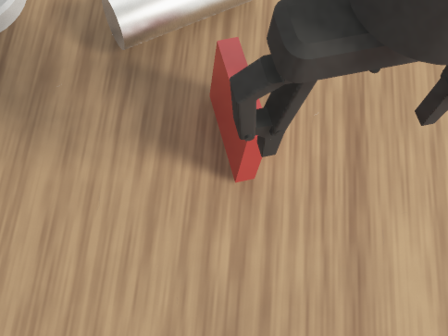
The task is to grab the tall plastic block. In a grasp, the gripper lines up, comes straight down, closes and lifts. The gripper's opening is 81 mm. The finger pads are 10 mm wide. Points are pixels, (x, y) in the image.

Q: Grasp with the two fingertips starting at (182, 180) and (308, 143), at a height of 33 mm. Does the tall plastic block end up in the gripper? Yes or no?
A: Yes
